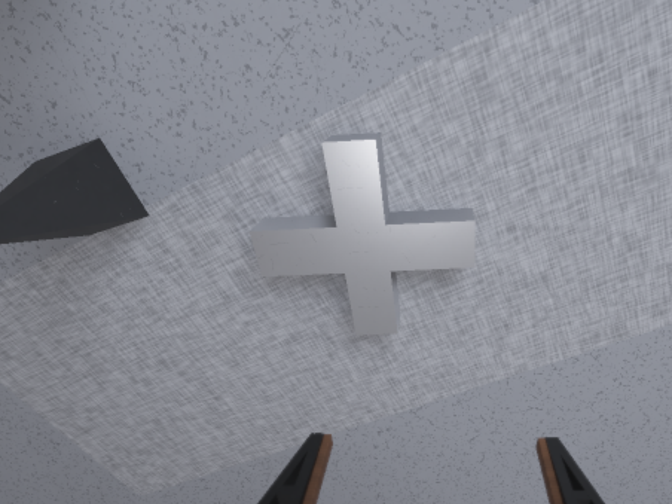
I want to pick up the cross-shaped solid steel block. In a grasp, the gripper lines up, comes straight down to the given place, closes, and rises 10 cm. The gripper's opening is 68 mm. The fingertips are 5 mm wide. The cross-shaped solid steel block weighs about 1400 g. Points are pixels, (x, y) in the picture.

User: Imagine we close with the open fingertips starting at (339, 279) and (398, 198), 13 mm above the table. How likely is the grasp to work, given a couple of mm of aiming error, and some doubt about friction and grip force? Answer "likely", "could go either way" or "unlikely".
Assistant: likely
